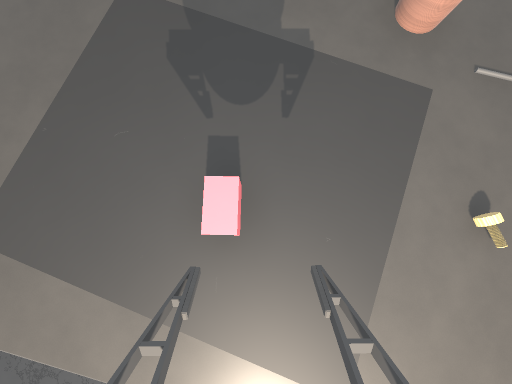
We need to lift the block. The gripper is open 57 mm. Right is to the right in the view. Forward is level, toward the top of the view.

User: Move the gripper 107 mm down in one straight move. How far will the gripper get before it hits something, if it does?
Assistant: About 97 mm

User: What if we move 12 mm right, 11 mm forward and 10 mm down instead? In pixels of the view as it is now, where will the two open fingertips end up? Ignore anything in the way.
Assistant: (227, 247) and (327, 246)

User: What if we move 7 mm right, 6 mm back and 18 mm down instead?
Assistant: (219, 275) and (316, 274)
